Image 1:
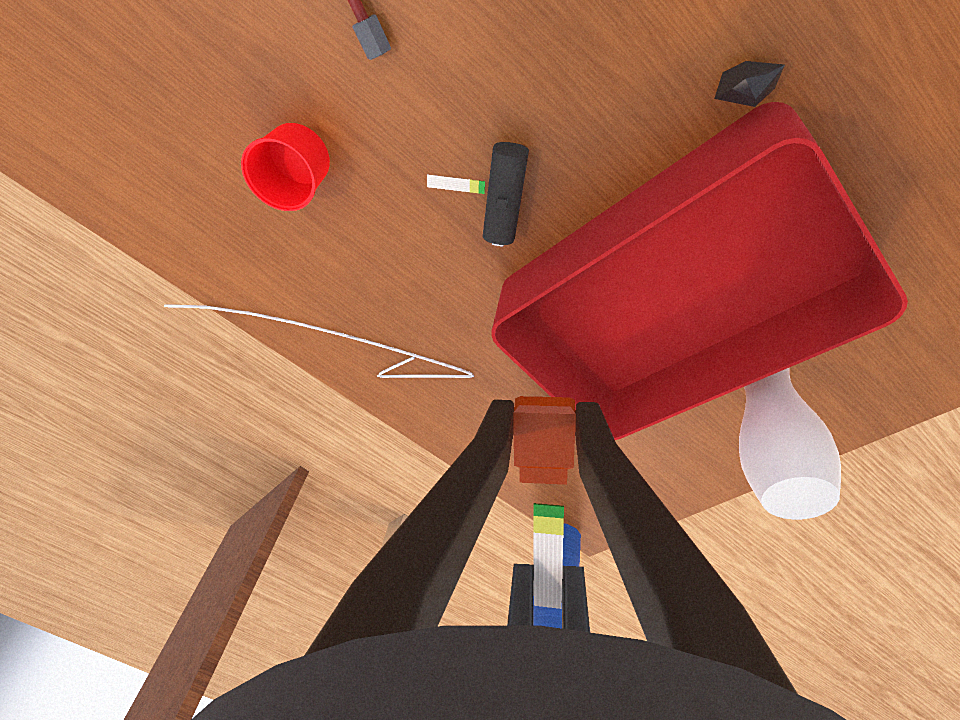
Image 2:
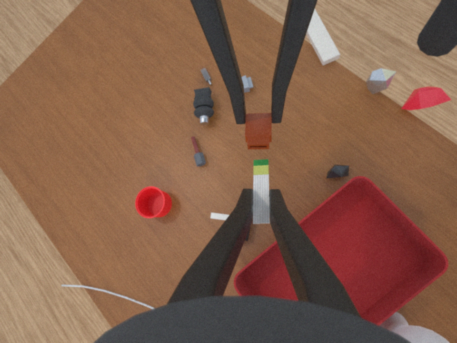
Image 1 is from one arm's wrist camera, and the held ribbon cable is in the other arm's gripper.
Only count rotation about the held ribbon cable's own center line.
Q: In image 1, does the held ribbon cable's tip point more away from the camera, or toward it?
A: Toward
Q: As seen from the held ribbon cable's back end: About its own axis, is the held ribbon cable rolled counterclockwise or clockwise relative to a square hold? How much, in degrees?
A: 5.9° counterclockwise
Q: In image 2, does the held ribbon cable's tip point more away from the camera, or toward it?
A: Away
